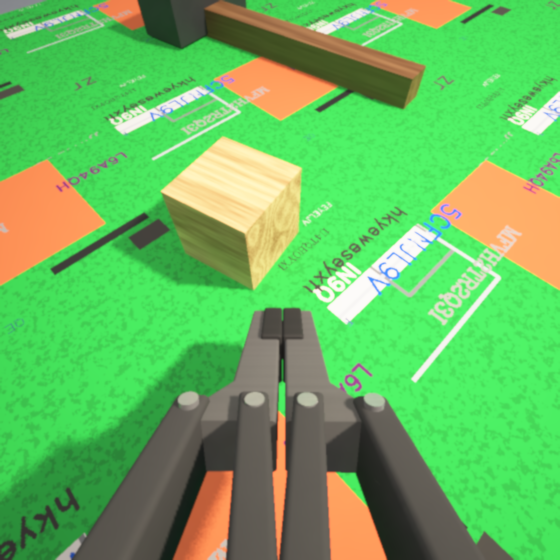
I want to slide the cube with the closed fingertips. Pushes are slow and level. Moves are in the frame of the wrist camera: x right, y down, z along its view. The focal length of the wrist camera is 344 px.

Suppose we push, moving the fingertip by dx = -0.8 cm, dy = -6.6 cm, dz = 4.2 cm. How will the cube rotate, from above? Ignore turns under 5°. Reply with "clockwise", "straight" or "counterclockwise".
counterclockwise
